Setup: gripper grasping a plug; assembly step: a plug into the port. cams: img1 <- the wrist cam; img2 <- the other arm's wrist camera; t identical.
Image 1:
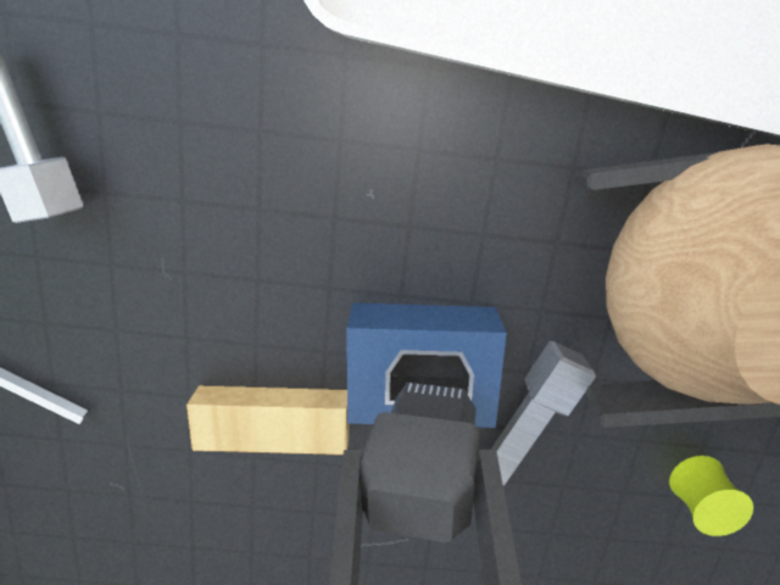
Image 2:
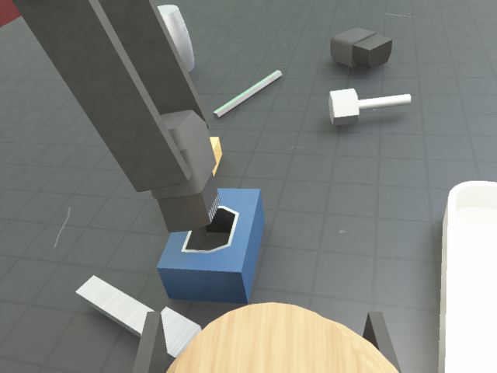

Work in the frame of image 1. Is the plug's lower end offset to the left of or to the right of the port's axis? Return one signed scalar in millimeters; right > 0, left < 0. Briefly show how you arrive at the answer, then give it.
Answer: Tip at x=435, y=407, port at x=429, y=378
Gap along the axis ≈ 8.0 mm
Pushed straight in, it lands at x=433, y=391
Its miss has a component of 2.7 px right
Scale that way ≈ 3.58 px/mm
Offset = 2.7 / 3.58 = 0.8 mm
So: 0.8

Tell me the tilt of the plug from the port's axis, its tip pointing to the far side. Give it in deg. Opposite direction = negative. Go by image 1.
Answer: -5

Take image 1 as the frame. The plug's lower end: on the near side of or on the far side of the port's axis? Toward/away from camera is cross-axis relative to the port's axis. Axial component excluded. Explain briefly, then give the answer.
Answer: Image 1: tip at x=435, y=407, port at x=429, y=378
Image 2: tip at x=196, y=214, port at x=212, y=228
Let g be the gap along the axis, d the offset away from image 1's camera, and s the offset to the right in image 1
s ≈ 0.7 mm
In image 1 it looks 7.6 mm out along the axis: 0.51 g + 0.86 d = 7.6
In image 2 it looks 6.1 mm out along the axis: 0.73 g + 0.18 d - 0.66 s = 6.1
Solving: g = 8.0 mm, d = 4.1 mm
So: far side

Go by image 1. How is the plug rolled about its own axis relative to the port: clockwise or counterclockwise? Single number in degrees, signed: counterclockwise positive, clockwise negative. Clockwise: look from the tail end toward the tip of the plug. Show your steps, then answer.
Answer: Across its tip, its midline runs from x=395, y=402 to x=476, y=412
Matched to the port, that would run from x=395, y=401 to x=475, y=413
So it's rolled about 2° counterclockwise
So: 2

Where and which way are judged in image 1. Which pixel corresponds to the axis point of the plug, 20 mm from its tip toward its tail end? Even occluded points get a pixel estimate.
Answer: x=422, y=461

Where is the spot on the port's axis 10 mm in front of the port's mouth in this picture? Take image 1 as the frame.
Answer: x=431, y=398

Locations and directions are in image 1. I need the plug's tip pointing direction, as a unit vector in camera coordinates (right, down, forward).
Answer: [0.21, -0.45, 0.87]

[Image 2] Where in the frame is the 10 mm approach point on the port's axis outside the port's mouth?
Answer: x=207, y=208

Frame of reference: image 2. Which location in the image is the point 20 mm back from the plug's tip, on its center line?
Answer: x=181, y=164

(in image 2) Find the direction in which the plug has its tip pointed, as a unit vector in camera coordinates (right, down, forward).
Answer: [0.20, 0.88, 0.44]

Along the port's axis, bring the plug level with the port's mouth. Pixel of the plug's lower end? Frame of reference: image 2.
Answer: x=201, y=230

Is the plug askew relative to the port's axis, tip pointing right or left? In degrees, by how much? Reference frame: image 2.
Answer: 1 deg right
